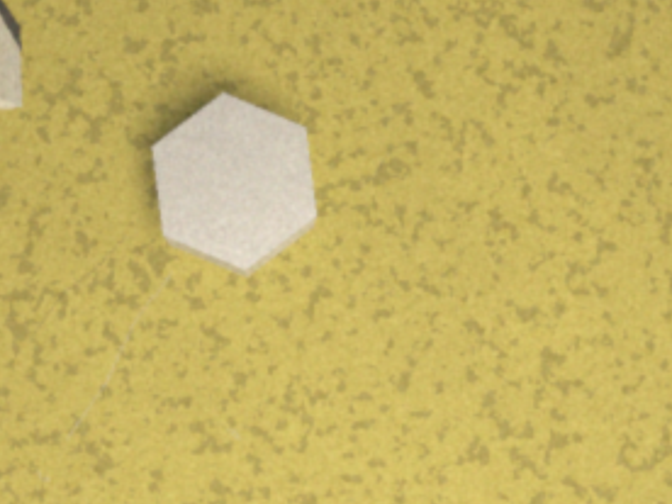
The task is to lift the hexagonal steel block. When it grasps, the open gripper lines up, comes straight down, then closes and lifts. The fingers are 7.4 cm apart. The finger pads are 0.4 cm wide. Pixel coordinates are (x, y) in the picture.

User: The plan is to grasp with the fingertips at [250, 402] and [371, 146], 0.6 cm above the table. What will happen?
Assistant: The fingers miss it, and close on air.
